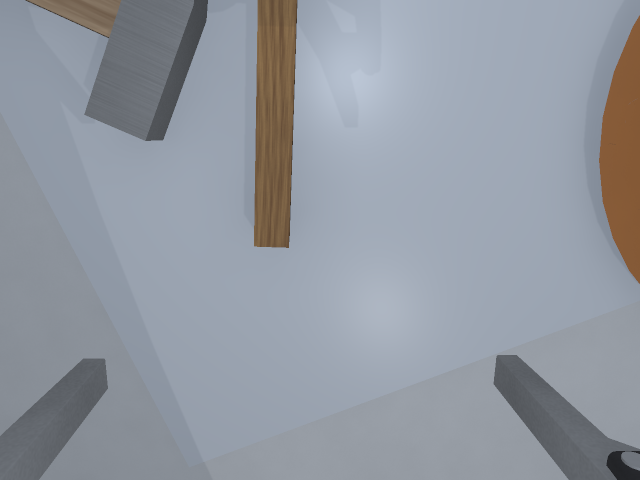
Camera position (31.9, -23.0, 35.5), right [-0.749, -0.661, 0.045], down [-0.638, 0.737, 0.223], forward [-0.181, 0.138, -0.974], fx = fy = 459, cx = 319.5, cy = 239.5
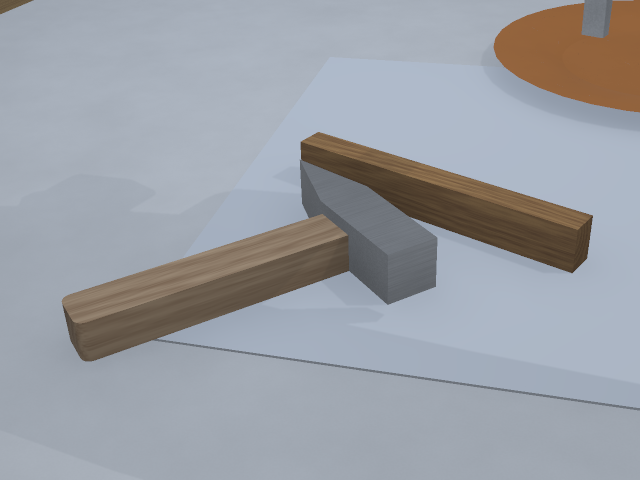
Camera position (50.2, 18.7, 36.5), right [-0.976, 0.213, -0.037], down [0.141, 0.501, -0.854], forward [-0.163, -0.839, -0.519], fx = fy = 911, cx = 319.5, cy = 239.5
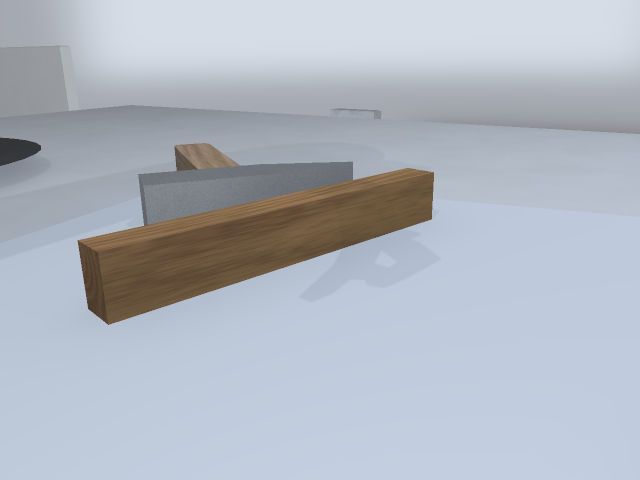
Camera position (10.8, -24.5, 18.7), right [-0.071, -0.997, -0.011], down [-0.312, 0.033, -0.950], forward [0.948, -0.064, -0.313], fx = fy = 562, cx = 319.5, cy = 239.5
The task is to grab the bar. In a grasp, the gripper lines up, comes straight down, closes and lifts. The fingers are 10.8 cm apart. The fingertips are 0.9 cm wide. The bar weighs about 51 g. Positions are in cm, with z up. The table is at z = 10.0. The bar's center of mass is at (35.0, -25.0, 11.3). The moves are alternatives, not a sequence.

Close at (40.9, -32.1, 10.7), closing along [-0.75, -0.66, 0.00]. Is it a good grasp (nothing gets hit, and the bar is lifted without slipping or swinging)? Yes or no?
Yes

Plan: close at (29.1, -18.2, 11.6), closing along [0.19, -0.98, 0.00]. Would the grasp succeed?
No

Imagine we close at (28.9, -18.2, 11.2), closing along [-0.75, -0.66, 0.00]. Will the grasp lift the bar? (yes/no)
yes

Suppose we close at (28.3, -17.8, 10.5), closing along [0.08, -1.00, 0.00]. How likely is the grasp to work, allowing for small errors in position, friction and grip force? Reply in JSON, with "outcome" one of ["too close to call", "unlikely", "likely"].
{"outcome": "unlikely"}

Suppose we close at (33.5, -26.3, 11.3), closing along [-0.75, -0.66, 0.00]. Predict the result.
It's held firmly, and lifts cleanly.
